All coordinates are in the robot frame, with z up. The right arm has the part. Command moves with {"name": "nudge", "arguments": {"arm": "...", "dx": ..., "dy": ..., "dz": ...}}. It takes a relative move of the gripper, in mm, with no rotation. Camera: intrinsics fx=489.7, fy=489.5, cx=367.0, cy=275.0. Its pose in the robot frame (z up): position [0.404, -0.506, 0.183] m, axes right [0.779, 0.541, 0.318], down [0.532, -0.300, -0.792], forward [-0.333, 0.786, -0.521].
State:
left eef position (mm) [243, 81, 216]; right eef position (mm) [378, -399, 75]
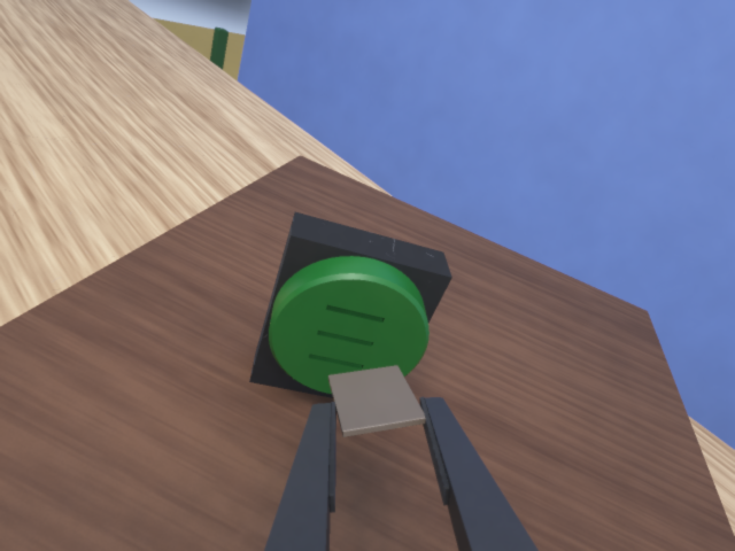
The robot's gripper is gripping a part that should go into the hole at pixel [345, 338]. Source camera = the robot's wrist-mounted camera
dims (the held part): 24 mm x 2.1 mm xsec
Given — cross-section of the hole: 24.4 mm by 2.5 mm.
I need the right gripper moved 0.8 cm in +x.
{"name": "nudge", "arguments": {"arm": "right", "dx": 8, "dy": 0, "dz": 0}}
